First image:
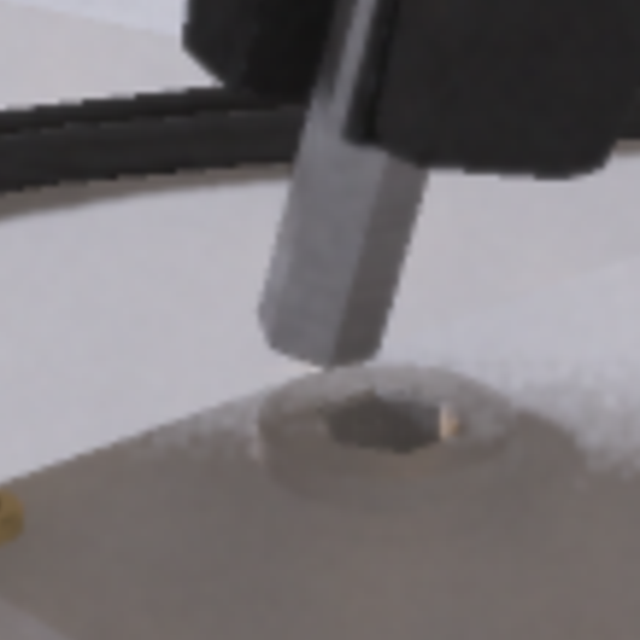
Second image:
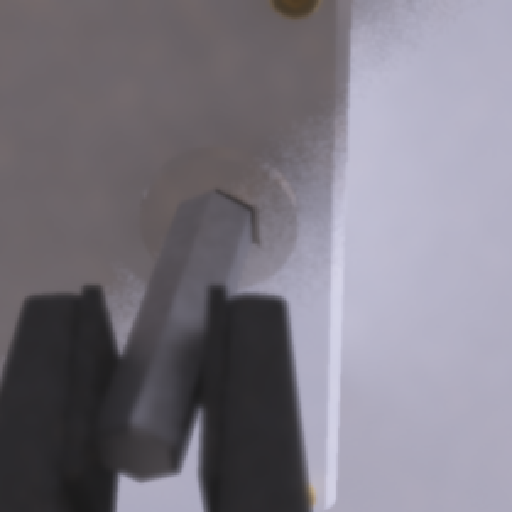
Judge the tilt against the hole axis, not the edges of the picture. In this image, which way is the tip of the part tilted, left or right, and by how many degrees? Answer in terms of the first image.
Left, 12.7 degrees
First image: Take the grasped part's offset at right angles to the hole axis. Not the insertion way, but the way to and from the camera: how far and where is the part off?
3.6 mm too close to the camera
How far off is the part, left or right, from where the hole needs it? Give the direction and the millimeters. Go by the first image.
4.8 mm left
